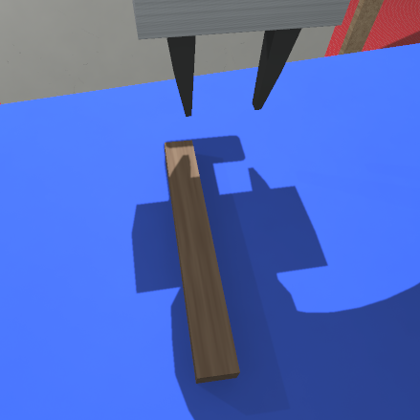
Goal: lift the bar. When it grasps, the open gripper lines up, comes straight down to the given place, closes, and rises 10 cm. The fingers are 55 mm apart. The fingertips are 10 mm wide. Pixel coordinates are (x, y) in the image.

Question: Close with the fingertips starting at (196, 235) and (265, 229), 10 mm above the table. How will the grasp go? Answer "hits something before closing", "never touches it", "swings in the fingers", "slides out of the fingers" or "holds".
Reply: hits something before closing
